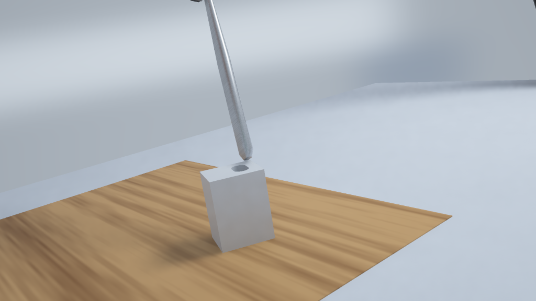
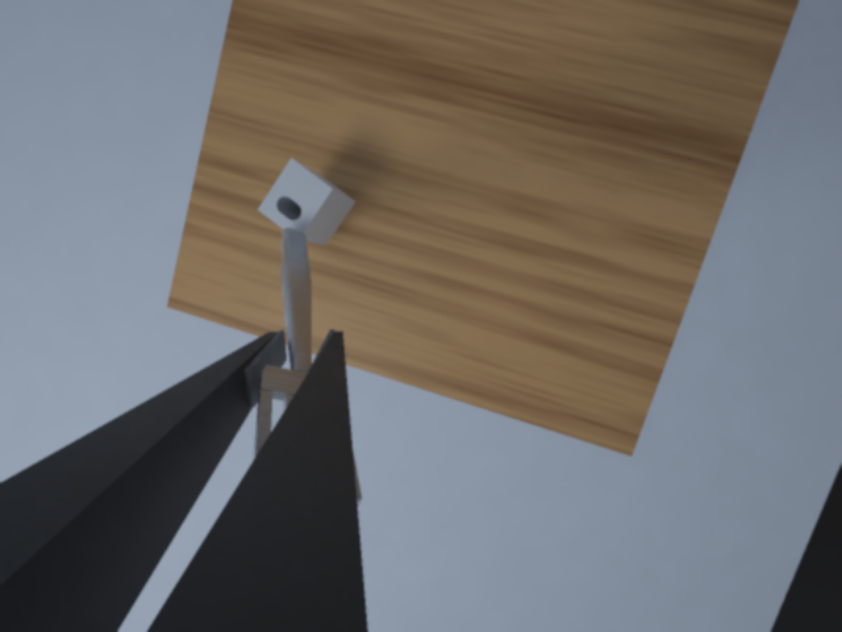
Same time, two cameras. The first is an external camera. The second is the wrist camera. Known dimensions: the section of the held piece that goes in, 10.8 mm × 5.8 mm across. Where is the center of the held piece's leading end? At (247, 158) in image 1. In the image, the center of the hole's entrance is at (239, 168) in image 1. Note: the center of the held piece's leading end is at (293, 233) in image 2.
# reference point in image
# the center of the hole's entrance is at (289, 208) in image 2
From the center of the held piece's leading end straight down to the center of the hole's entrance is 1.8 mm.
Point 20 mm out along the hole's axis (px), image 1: (233, 132)
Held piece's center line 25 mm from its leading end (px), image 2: (294, 249)
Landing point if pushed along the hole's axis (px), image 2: (295, 233)
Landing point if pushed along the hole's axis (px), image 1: (248, 161)
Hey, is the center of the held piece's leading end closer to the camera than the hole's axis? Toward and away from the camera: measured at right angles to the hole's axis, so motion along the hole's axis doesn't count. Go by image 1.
No
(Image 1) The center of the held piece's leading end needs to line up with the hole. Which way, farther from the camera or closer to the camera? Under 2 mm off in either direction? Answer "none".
Closer
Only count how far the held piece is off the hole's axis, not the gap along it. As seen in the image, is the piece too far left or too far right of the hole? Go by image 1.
Too far right
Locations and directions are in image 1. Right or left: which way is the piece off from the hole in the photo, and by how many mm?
Right, 5.2 mm
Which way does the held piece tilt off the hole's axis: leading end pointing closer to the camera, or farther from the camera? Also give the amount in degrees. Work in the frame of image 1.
30.3 degrees closer
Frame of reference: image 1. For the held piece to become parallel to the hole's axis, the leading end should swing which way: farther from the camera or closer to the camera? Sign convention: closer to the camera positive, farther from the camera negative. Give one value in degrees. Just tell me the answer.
-30.3
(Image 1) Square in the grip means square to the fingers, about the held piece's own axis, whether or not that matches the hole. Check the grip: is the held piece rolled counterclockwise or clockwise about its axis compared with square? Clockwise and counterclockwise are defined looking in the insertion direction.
Clockwise
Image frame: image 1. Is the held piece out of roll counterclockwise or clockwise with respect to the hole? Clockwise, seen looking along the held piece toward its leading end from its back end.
Counterclockwise
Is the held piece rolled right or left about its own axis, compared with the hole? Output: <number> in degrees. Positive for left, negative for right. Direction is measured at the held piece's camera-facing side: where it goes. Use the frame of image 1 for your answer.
-15.0
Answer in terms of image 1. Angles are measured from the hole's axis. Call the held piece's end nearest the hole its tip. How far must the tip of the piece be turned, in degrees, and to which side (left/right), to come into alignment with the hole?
4.1 degrees, left
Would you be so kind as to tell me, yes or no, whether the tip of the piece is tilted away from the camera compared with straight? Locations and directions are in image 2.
Yes
